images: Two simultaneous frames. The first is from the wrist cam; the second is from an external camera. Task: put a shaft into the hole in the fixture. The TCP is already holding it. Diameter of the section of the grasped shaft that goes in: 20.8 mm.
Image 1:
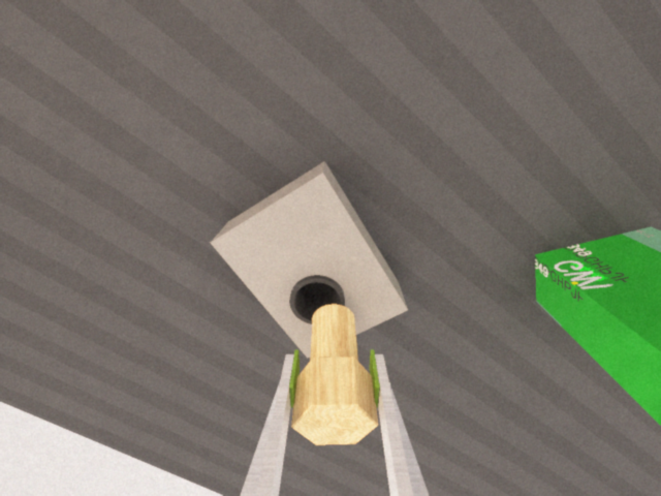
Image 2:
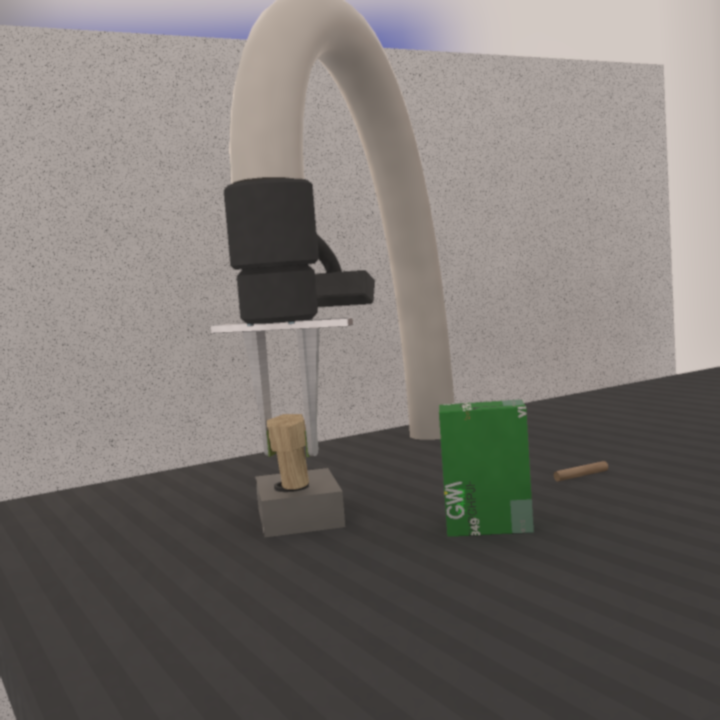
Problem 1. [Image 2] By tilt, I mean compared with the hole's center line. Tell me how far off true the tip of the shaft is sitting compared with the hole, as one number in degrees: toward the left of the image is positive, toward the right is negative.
-4°
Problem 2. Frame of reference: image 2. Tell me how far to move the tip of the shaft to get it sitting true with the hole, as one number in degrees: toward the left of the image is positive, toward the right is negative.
4°
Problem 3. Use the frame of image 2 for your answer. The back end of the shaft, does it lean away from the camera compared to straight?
No
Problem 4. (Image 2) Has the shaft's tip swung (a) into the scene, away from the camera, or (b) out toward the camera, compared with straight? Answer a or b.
a
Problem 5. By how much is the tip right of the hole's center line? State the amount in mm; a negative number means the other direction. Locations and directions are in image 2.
3
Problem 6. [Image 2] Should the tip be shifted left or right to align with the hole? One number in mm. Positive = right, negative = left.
-3
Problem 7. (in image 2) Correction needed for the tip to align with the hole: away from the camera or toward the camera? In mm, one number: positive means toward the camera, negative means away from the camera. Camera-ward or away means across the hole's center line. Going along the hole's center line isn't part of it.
-11
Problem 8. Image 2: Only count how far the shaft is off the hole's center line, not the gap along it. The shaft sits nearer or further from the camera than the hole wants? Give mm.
Nearer, 11 mm.
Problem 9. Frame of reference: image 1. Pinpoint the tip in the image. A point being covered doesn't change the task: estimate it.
(333,319)
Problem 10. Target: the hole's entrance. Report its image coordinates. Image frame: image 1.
(317,302)
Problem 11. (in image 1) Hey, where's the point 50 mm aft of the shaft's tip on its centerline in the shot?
(334,420)
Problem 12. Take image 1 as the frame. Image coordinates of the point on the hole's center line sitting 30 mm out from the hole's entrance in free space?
(313,344)
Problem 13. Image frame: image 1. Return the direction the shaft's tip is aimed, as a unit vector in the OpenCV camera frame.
[-0.01, -0.57, 0.82]
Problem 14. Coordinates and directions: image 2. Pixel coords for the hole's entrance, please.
(291,483)
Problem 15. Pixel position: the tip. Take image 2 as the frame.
(295,483)
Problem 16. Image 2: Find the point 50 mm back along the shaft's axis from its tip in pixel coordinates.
(285,422)
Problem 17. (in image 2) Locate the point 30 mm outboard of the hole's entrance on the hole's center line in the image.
(288,446)
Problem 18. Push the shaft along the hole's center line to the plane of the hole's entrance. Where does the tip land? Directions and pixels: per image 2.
(296,486)
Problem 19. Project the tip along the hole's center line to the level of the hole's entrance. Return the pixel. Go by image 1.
(333,316)
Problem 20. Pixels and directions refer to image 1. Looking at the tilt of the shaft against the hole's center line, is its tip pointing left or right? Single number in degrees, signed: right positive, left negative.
-1
